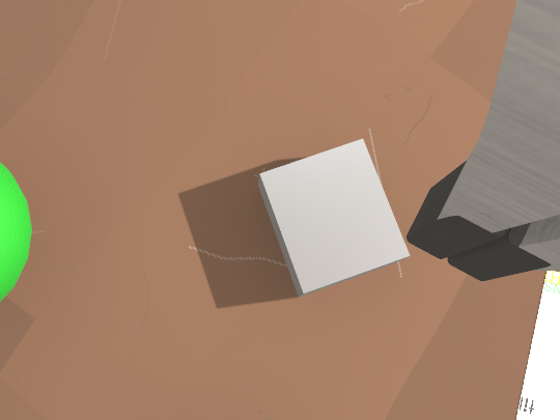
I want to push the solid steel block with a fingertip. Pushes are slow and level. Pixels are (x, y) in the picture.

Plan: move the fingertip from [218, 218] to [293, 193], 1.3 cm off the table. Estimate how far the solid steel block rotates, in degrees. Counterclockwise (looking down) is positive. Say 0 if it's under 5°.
-22
